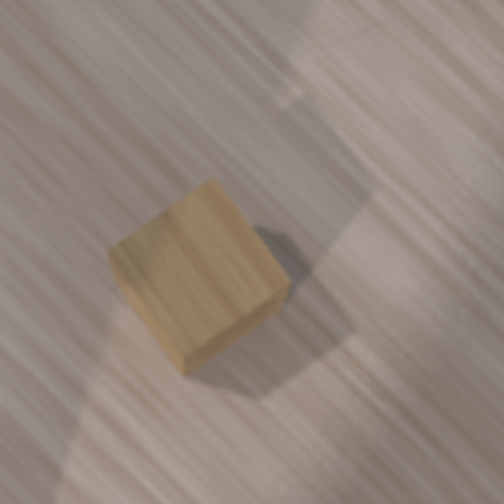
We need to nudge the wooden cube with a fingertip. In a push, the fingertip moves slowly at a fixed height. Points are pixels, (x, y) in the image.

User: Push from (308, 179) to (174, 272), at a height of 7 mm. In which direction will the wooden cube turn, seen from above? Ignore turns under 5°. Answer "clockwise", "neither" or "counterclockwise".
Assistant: counterclockwise
